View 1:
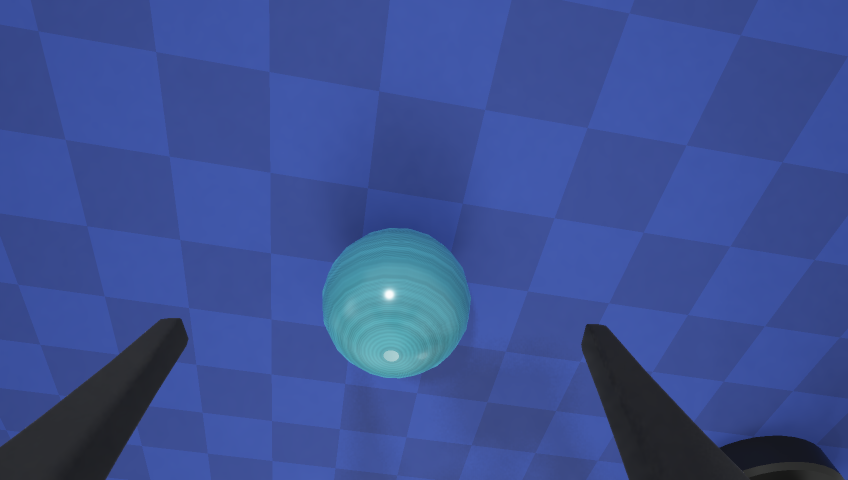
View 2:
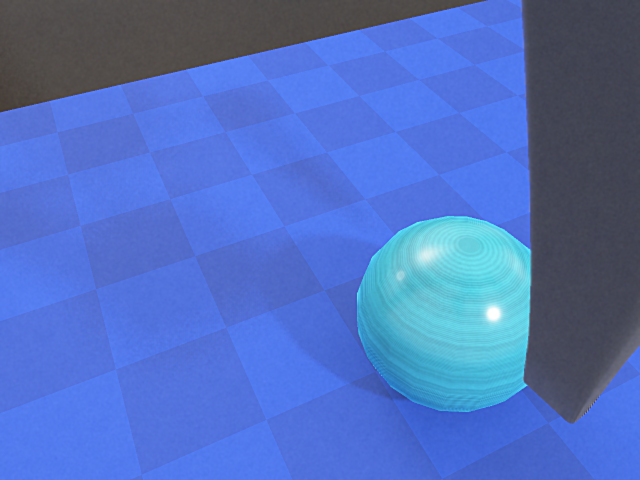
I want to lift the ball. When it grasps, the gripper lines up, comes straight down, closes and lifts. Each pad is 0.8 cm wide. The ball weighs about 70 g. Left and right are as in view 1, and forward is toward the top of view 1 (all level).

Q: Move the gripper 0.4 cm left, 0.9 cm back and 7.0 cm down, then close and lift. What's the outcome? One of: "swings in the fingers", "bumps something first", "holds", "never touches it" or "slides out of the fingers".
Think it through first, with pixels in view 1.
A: Open fingertips: (270, 212) and (513, 214)
Their height above the table: 3.4 cm
Way in: clear.
Between the pads: nothing. They close 1.0 cm to the side of it.
Answer: never touches it

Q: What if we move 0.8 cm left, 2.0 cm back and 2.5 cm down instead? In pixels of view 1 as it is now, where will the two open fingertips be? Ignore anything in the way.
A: (216, 320) and (518, 324)

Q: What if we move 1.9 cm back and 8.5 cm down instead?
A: (296, 217) and (515, 220)

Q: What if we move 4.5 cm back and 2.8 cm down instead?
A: (262, 373) and (533, 377)

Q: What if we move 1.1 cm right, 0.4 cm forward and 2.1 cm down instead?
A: (260, 260) and (605, 264)

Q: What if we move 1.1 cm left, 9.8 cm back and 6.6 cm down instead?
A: (287, 390) and (479, 394)
